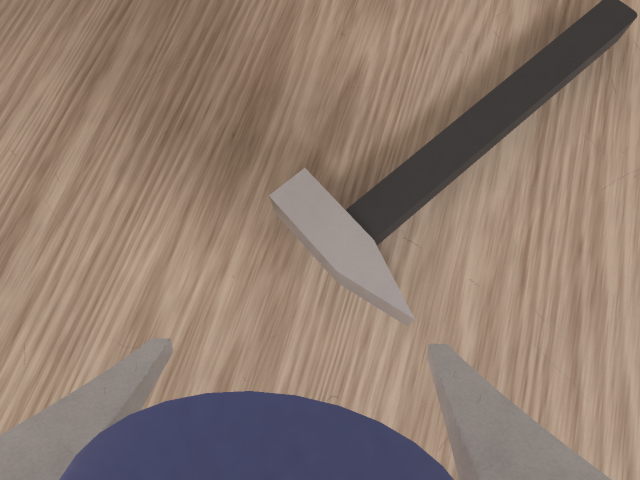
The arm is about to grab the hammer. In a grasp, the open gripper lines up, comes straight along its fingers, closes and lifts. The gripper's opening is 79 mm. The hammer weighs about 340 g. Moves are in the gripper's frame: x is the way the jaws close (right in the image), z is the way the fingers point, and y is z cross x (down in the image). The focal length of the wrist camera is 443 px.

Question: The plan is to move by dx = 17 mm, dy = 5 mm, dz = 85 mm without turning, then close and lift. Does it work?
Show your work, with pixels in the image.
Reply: Open fingertips: (269, 253) and (431, 255)
Their height above the table: 13 mm
Way in: clear.
The fingers overlap it by 15 mm from their tips.
Width at the pads: 35 mm
Once gripped, the pads press on it about 10° from head-on.
Weight: about 340 g
Center of mass: (357, 223)
The pads can hold that.
Answer: Yes
